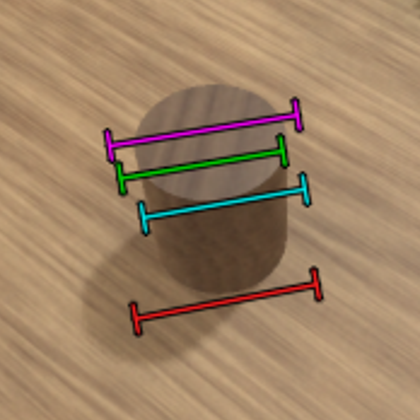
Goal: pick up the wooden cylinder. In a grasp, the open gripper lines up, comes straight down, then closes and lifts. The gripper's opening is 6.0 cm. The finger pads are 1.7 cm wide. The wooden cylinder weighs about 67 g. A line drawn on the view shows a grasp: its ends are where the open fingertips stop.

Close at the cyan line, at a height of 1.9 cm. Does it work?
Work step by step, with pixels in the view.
Open fingertips: [143, 217] and [304, 189]
Way in: clear.
The fingers overlap it by 3.8 cm from their tips.
Width at the pads: 4.9 cm
Once gripped, the pads press on it head-on.
Weight: about 67 g
Center of mass: [216, 192], 0.2 cm horizontally from the middle of where it's gripped
The pads can hold that.
Answer: Yes
